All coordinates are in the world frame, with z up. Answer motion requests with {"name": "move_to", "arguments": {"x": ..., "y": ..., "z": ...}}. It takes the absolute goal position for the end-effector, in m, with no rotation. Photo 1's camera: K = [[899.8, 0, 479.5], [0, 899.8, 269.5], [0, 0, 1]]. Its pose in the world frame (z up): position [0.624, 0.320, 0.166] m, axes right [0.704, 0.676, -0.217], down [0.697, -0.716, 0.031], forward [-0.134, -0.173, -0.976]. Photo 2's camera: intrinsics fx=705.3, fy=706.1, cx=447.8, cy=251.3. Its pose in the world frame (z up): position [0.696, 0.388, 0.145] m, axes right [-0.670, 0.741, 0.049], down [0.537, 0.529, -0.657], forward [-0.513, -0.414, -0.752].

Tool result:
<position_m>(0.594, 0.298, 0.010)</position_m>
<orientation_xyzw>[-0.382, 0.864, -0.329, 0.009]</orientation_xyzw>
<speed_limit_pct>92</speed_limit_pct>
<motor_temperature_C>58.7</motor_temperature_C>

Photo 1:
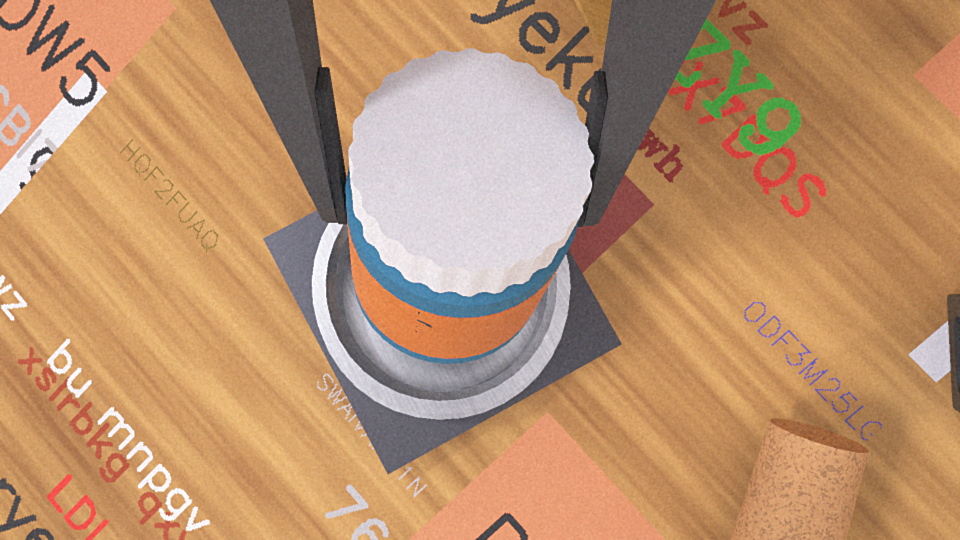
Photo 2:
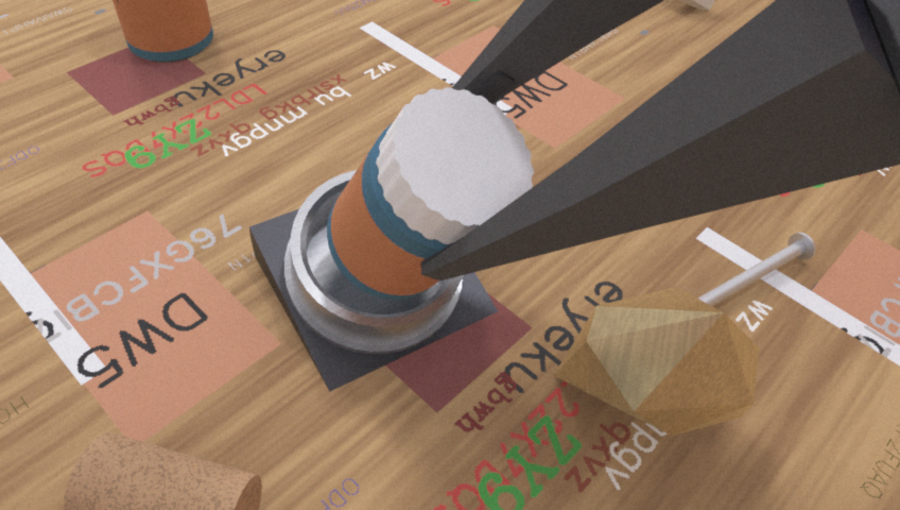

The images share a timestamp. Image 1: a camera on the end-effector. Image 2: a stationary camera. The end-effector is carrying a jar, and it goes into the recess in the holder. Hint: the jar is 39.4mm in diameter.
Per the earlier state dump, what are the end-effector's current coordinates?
(0.594, 0.298, 0.010)

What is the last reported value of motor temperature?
58.7 C
